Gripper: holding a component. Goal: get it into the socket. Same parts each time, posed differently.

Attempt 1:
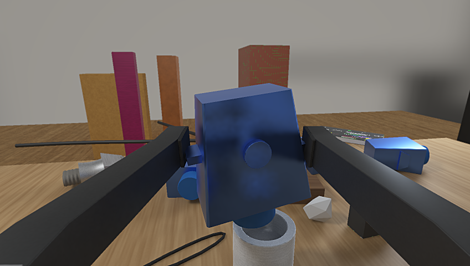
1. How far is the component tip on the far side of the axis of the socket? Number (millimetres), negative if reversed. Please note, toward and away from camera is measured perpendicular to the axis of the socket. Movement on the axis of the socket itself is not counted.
-6
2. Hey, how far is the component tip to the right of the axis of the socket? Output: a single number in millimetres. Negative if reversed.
-7
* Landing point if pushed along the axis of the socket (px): (252, 229)
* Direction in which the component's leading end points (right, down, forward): [0.10, 0.94, 0.34]

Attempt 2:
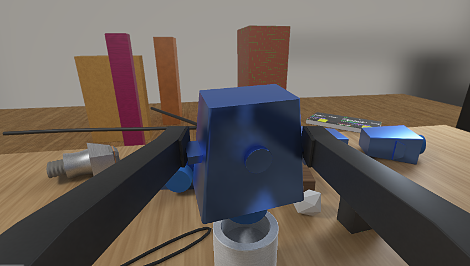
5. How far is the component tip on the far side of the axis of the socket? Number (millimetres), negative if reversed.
6
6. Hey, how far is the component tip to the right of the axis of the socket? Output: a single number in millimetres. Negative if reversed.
0
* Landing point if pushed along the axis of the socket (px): (245, 217)
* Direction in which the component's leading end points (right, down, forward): [0.00, 0.89, 0.45]

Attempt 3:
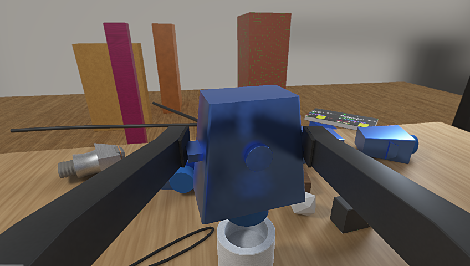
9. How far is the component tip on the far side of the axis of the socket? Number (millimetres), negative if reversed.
-7
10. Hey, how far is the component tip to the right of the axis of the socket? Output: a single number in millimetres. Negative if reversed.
0
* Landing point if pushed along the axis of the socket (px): (245, 238)
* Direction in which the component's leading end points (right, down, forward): [0.00, 0.92, 0.40]

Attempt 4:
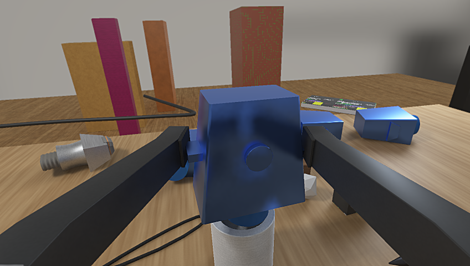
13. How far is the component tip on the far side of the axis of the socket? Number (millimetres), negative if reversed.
0
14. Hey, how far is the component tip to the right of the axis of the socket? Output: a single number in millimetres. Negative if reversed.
2
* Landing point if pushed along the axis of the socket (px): (246, 211)
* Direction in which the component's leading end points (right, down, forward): [0.00, 0.92, 0.40]

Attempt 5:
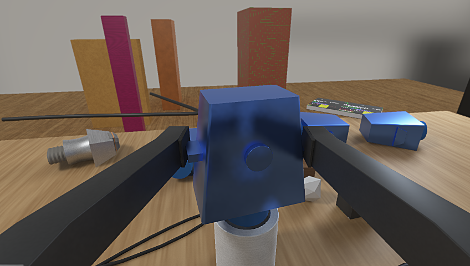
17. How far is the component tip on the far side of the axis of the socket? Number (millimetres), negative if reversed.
0
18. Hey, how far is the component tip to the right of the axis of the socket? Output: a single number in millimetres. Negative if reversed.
0
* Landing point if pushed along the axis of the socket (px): (246, 211)
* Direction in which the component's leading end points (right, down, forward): [0.00, 0.92, 0.40]

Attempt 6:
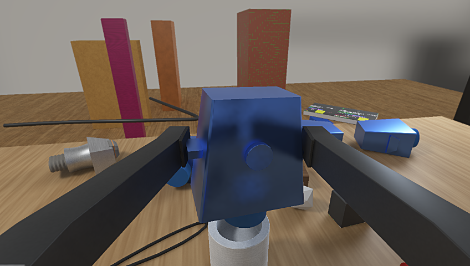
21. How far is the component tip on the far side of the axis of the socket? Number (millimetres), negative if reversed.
-5
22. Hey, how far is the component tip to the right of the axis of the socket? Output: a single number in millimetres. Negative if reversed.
3
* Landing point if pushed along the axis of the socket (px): (243, 228)
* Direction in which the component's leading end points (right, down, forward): [-0.04, 0.93, 0.36]

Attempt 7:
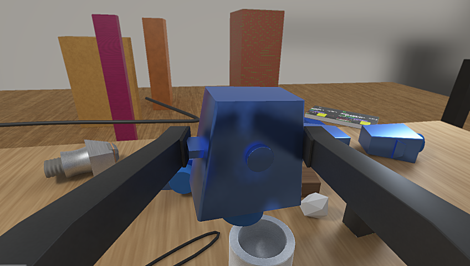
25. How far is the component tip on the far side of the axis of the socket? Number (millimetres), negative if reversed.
6
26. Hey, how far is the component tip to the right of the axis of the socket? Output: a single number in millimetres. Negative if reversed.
-13
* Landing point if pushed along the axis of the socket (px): (240, 227)
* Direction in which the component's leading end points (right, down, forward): [-0.08, 0.91, 0.40]

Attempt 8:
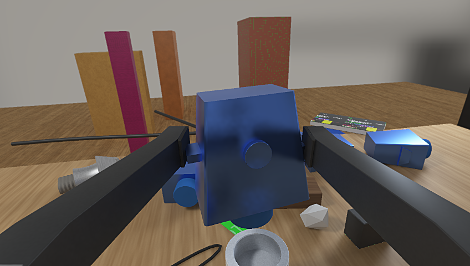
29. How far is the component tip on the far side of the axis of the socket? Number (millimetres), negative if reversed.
4
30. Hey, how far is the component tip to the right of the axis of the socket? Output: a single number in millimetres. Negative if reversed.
-4
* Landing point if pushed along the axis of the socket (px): (250, 246)
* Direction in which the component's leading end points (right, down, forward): [0.06, 0.94, 0.34]
